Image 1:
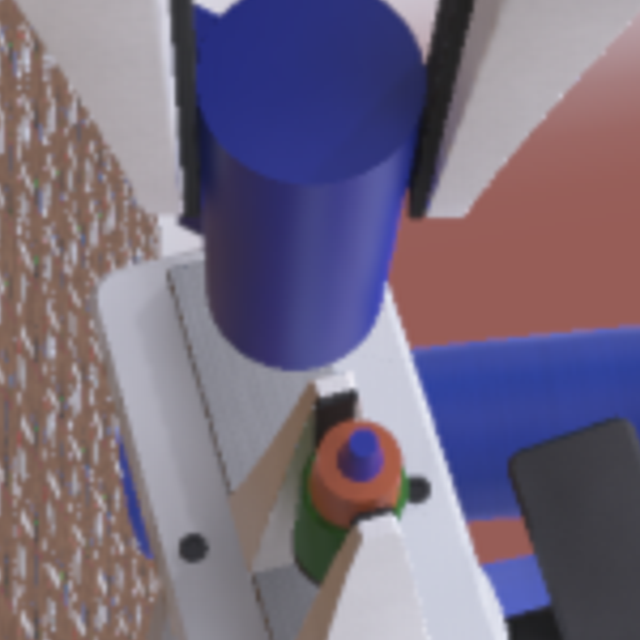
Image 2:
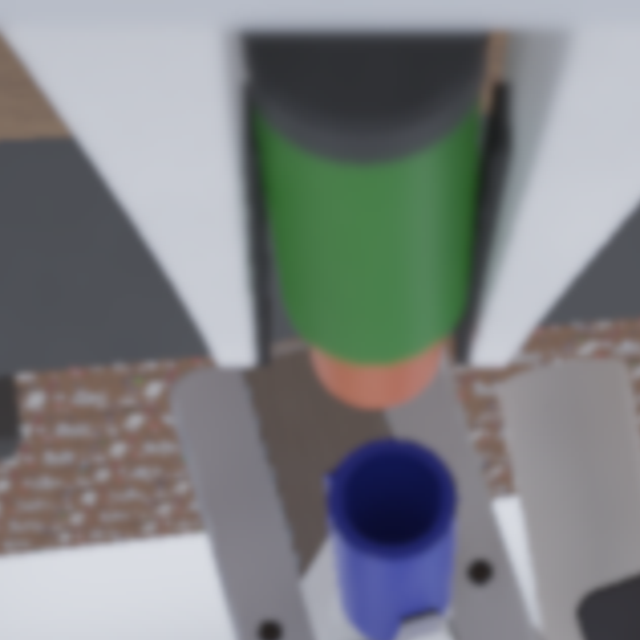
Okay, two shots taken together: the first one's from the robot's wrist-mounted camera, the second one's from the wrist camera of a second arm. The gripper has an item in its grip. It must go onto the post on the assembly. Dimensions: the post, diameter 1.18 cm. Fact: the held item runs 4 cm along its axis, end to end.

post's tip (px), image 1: (363, 442)
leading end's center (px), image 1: (294, 287)
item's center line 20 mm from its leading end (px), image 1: (301, 195)
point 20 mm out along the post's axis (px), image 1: (375, 390)
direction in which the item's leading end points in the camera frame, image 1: [0.01, 0.27, 0.96]
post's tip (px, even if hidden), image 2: (378, 384)
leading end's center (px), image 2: (392, 498)
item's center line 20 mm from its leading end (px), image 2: (393, 548)
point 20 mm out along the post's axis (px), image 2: (381, 465)
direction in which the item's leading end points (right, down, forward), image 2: [-0.05, -0.28, -0.96]
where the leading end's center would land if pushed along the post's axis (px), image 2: (387, 269)
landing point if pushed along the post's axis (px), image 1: (279, 471)

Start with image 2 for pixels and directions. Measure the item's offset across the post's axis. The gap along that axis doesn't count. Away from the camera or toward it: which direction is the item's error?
Away from the camera.

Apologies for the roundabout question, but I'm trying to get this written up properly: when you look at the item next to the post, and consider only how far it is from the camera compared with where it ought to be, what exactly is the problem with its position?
It's too far from the camera

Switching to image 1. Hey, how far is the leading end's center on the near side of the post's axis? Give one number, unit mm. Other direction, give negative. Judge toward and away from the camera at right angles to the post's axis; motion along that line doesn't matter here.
5.2

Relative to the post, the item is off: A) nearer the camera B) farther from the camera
A

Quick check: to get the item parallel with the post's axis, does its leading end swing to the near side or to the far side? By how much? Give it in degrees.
0 deg
